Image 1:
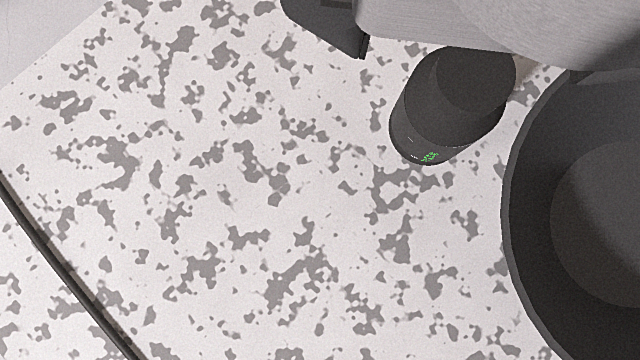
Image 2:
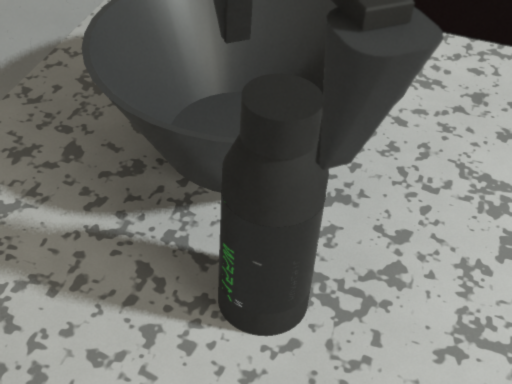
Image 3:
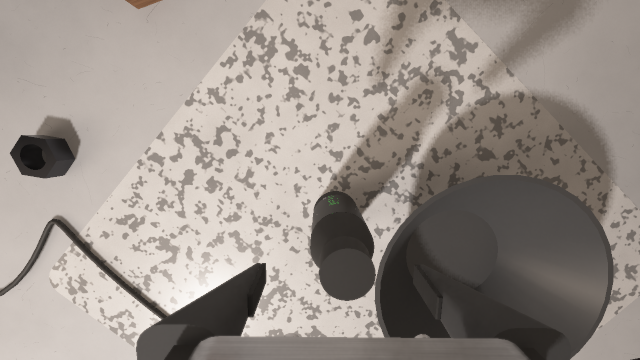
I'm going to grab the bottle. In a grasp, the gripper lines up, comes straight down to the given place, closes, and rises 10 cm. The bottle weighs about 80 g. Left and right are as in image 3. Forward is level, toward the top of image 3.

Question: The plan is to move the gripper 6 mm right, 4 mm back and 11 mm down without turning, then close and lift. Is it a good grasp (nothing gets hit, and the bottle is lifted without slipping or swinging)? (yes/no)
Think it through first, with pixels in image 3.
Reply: Open fingertips: [282, 269] and [417, 270]
Their height above the table: 101 mm
Way in: clear.
The fingers overlap it by 6 mm from their tips.
Width at the pads: 27 mm
Once gripped, the pads press on it head-on.
Weight: about 80 g
Center of mass: [339, 232], 1 mm horizontally from the middle of where it's gripped
The pads can hold that.
Answer: yes

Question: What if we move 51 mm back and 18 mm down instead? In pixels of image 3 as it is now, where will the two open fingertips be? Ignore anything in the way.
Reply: [275, 337] and [397, 338]

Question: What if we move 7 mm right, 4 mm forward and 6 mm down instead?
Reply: [283, 257] and [423, 258]

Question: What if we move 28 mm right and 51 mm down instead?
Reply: [323, 233] and [428, 234]

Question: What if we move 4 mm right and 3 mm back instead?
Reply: [275, 277] and [422, 278]

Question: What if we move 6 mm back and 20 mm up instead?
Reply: [257, 311] and [429, 313]

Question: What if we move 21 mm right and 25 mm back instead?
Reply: [311, 319] and [453, 321]

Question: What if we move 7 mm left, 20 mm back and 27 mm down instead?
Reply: [265, 280] and [384, 281]

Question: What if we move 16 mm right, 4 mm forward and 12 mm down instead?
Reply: [300, 253] and [435, 254]
